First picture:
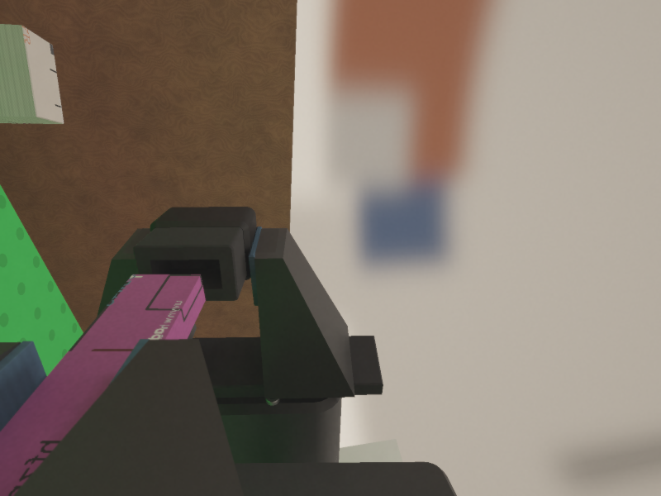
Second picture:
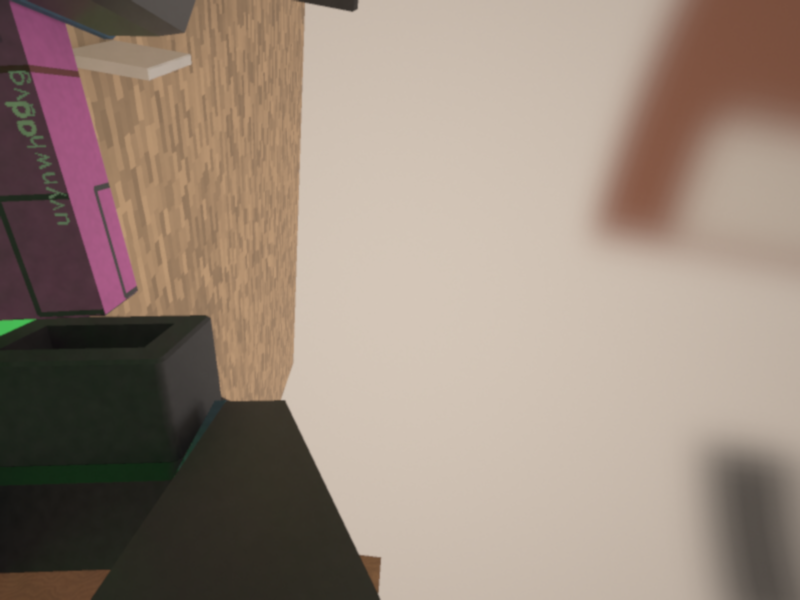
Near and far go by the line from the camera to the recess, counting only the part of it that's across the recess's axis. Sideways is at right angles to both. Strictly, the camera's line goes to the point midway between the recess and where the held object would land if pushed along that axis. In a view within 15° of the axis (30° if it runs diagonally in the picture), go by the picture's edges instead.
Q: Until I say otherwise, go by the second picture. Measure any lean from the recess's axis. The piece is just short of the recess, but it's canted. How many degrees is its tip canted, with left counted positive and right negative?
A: -5°

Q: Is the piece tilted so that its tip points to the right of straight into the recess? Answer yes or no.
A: yes

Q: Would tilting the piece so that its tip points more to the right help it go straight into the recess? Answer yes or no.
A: no

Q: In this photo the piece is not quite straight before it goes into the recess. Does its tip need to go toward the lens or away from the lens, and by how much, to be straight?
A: Toward the lens, 4°

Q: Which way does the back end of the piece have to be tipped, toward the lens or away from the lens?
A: Away from the lens

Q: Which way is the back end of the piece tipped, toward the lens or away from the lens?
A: Toward the lens

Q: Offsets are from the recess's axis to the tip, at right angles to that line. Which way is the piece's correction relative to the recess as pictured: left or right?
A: Right

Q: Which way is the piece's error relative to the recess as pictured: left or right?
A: Left

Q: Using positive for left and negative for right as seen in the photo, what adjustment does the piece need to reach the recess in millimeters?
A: -2.9 mm
